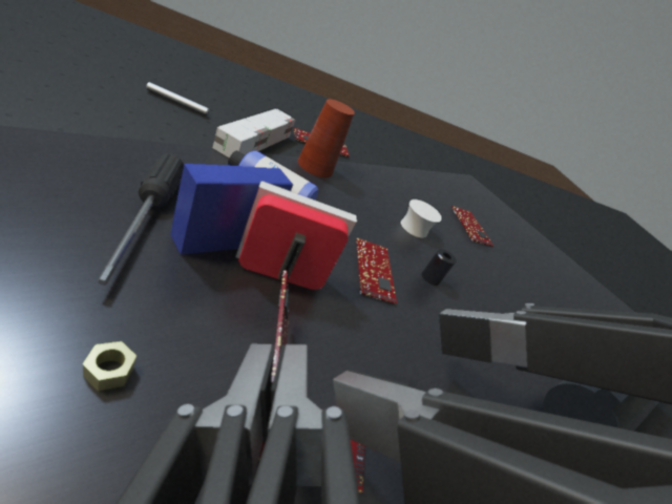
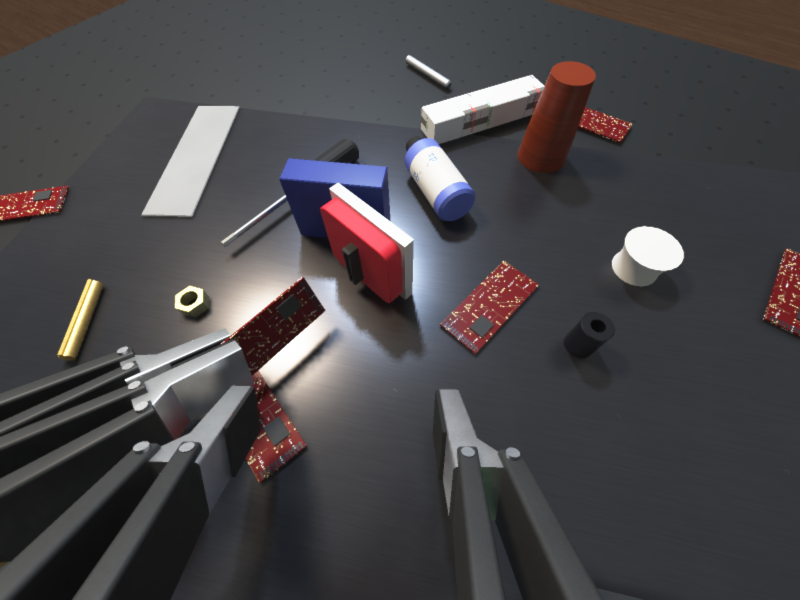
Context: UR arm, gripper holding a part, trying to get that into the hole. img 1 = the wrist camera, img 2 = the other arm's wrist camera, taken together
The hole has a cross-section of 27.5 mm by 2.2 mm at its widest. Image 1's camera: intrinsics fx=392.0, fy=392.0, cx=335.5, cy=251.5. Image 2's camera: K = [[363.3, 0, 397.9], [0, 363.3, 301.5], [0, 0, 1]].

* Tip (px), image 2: [314, 294]
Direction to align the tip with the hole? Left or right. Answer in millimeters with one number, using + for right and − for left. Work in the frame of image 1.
-0.2
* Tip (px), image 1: [286, 289]
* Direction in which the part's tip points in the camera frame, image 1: [-0.03, -0.62, 0.79]
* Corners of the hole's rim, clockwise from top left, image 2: [343, 253], [346, 255], [353, 282], [350, 280]
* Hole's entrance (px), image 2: [348, 268]
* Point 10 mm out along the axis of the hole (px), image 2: [335, 279]
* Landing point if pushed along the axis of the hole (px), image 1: [291, 260]
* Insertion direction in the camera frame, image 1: [0.01, -0.60, 0.80]
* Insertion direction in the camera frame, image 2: [0.70, -0.63, 0.33]
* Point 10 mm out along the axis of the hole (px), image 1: [289, 272]
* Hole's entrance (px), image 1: [290, 261]
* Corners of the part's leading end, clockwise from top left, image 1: [283, 270], [286, 270], [289, 307], [286, 307]
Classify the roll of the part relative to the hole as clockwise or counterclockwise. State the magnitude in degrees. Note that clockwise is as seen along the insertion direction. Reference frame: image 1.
22° counterclockwise
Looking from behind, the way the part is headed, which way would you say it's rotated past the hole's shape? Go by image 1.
Counterclockwise.
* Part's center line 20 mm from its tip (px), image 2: [286, 318]
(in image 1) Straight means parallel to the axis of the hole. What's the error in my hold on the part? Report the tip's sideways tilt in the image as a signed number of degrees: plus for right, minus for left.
-2°
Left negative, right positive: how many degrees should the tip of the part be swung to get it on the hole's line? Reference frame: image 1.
2°
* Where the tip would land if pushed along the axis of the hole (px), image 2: [348, 267]
